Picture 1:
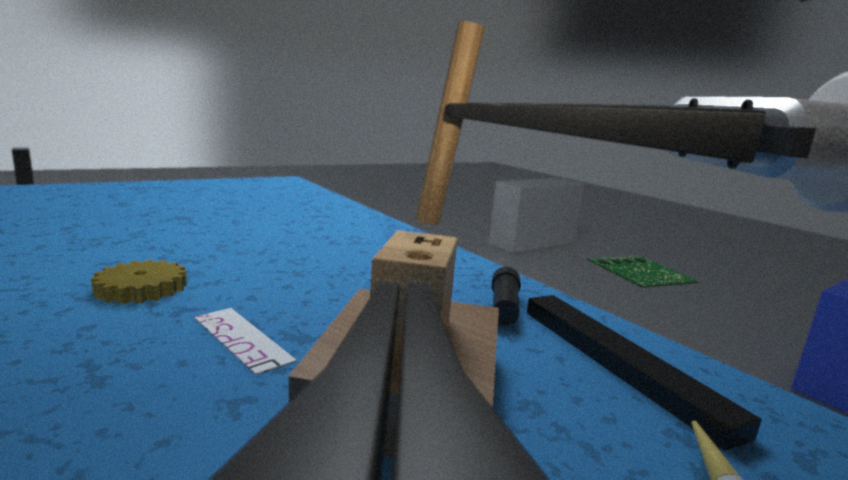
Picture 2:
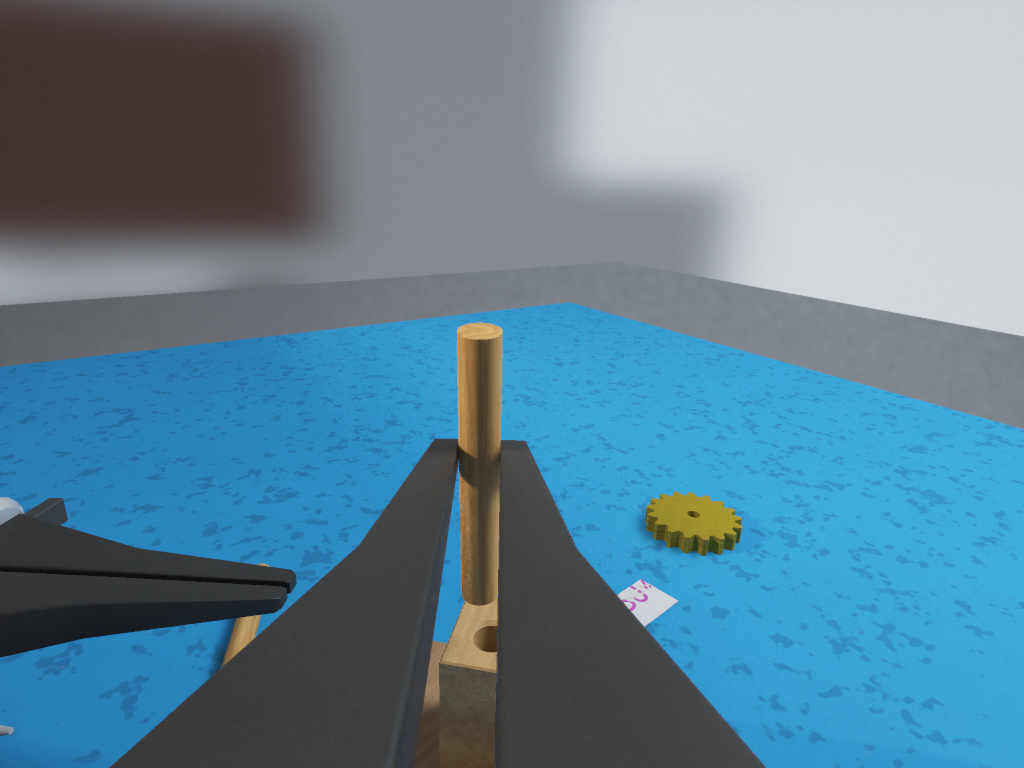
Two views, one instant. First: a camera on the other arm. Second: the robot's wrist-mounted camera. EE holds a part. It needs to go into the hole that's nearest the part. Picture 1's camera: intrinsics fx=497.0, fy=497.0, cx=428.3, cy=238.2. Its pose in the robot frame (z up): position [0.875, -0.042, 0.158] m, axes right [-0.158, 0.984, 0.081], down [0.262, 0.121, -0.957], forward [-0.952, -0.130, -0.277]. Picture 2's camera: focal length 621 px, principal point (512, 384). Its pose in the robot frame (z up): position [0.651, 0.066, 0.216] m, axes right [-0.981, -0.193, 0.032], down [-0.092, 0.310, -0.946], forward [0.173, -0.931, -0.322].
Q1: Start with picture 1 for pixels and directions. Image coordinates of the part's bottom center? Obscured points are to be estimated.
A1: (427, 220)
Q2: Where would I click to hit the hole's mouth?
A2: (419, 255)
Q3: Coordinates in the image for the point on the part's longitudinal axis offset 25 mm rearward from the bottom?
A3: (441, 159)
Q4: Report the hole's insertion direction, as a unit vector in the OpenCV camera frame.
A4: [-0.08, 0.96, 0.28]
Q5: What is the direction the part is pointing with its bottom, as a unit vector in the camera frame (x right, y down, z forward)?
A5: [-0.21, 0.94, 0.27]
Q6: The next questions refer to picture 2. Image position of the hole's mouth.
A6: (492, 635)
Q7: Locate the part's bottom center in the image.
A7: (479, 591)
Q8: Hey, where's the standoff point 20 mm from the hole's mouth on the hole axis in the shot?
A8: (493, 574)
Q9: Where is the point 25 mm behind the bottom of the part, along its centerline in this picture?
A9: (479, 516)
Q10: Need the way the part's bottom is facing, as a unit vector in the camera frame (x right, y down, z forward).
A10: [-0.02, 0.89, 0.45]
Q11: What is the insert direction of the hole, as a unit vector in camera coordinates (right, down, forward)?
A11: [-0.03, 0.95, 0.32]
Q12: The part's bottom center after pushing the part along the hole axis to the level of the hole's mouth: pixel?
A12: (478, 639)
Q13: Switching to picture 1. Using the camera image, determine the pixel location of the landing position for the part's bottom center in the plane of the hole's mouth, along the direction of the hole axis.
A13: (424, 258)
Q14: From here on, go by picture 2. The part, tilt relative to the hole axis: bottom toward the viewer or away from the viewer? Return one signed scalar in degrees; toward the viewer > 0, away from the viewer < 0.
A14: -8
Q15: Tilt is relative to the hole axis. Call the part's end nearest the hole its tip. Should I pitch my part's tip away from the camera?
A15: No.
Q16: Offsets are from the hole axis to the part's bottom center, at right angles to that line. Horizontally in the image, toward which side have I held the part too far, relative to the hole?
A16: The left.
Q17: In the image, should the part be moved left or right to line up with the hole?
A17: Right
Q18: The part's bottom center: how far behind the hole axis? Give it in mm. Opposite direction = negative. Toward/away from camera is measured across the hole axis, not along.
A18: -2
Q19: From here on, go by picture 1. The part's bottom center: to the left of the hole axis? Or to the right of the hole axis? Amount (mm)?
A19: 2 mm right
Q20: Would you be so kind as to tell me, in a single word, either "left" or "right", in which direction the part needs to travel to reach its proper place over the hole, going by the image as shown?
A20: left
